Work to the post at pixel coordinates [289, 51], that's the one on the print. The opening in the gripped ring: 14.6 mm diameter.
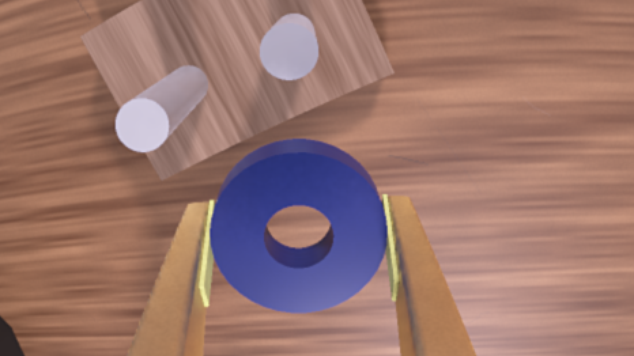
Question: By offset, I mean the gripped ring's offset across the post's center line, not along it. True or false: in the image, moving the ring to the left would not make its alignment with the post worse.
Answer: True
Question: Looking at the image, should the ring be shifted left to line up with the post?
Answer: Yes
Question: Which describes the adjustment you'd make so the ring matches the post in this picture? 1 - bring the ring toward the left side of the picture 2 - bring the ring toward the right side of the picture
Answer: 1
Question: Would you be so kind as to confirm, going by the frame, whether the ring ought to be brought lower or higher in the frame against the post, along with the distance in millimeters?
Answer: Higher, 35.3 mm
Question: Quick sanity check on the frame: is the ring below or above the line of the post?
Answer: Below
